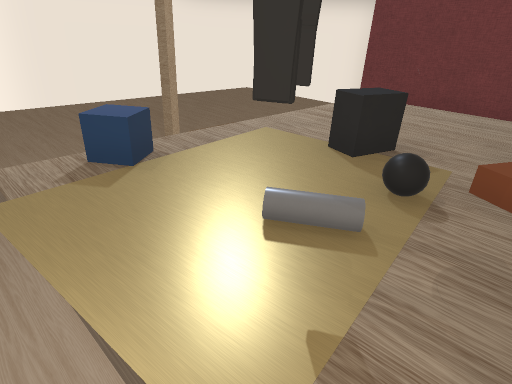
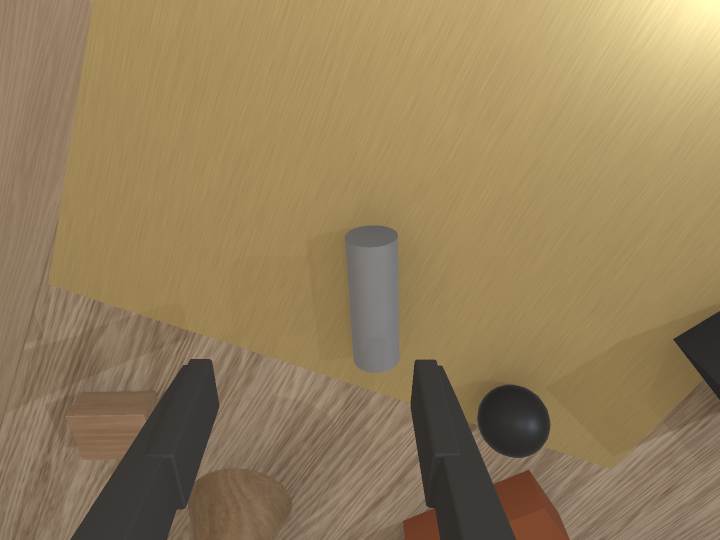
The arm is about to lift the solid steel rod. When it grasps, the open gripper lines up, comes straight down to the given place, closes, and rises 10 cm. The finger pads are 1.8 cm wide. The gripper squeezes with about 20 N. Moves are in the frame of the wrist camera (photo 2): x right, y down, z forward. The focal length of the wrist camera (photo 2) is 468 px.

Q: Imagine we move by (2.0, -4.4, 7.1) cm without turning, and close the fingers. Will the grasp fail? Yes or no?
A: Yes

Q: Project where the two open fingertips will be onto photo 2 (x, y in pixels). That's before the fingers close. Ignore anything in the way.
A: (303, 255) and (437, 256)

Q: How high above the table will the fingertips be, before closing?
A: 2.0 cm

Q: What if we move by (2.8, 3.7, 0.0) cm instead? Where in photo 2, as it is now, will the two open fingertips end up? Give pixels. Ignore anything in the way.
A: (302, 497) and (497, 496)

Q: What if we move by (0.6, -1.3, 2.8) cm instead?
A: (254, 332) and (419, 333)

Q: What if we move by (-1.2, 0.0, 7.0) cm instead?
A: (236, 347) and (370, 348)

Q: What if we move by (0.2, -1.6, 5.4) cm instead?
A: (257, 317) and (402, 318)
